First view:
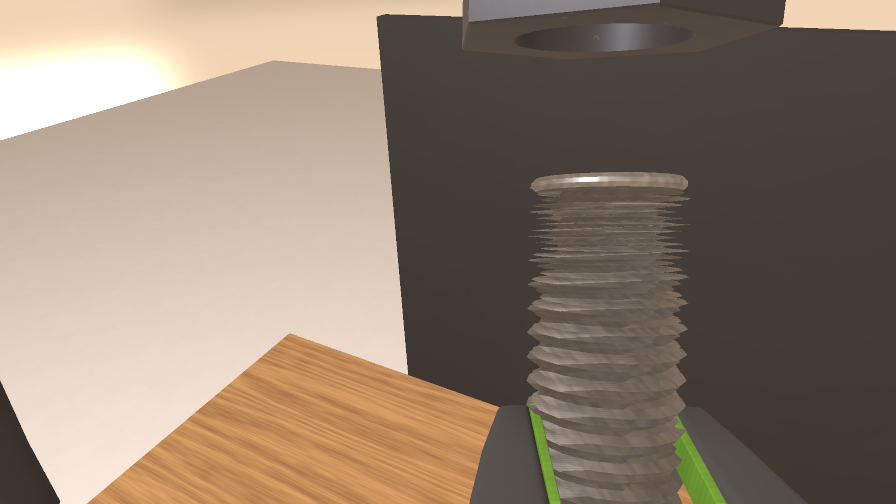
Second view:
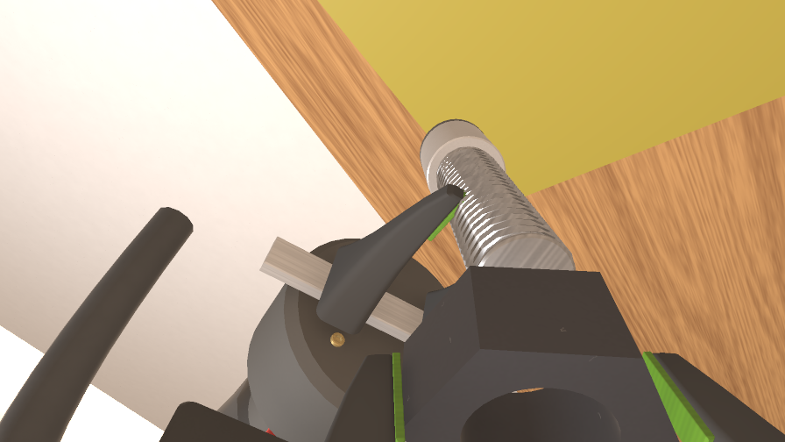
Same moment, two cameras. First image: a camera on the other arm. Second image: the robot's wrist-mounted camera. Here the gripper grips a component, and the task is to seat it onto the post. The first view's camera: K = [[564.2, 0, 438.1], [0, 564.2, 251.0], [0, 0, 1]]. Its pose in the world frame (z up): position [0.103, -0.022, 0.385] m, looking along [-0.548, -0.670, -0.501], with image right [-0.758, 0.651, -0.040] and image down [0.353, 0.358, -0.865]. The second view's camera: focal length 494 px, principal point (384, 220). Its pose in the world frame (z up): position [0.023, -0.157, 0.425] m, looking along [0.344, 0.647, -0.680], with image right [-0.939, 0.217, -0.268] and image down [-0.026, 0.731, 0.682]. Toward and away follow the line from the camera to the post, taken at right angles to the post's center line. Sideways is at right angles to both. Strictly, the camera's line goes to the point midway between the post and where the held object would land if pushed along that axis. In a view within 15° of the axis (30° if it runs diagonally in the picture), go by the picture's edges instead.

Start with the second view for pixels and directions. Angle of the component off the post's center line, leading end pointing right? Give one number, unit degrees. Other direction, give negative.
8.2
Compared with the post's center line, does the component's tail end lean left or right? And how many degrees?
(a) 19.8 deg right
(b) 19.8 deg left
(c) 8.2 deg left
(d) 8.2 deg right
c
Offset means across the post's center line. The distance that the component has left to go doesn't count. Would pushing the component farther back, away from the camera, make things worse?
Yes
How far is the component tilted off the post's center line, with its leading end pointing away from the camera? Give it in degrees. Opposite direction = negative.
-5.1
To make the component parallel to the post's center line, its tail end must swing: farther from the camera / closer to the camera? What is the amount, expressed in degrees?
Closer, 5.1 deg
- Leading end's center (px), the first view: (600, 39)
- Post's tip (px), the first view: (606, 179)
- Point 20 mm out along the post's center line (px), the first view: (609, 48)
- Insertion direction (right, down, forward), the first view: [-0.01, 1.00, 0.04]
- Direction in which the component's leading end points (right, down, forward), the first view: [-0.01, 0.98, 0.21]
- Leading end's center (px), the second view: (518, 348)
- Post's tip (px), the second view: (525, 281)
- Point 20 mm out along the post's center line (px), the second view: (554, 333)
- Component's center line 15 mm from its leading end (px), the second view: (532, 413)
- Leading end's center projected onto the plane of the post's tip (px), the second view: (496, 297)
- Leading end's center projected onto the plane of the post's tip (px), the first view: (598, 174)
